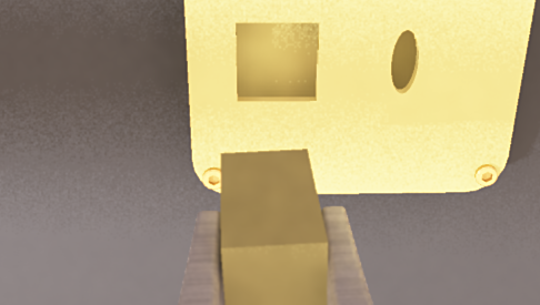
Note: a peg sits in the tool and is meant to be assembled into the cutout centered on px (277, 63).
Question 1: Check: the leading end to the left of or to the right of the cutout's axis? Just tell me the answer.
Left
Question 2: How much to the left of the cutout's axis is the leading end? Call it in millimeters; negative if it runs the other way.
+5
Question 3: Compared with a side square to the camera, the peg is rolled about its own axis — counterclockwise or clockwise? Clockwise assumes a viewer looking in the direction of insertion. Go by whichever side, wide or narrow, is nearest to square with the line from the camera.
Clockwise
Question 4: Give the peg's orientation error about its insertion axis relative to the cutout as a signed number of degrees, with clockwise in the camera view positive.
-2.0°
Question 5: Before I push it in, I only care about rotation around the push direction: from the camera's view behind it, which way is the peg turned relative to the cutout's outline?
Counterclockwise
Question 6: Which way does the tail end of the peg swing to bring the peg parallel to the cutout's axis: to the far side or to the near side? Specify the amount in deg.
Far side, 0.2 degrees
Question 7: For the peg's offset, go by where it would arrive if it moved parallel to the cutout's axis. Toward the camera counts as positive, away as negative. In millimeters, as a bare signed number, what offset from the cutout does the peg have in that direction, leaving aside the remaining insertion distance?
-11
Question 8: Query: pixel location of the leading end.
(265, 189)
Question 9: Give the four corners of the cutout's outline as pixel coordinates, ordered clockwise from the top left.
(235, 22), (319, 22), (316, 101), (237, 101)
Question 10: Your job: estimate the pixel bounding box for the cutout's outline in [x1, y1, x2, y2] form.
[235, 22, 319, 101]
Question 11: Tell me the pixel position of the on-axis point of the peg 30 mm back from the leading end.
(273, 267)
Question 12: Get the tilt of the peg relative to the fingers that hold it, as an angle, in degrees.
8.8 degrees
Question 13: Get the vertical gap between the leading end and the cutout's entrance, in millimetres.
45 mm
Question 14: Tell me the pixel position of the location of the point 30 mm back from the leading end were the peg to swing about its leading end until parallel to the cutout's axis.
(270, 267)
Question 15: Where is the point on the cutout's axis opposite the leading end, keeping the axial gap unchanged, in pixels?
(287, 138)
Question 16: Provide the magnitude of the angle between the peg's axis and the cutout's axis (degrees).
1.1 degrees
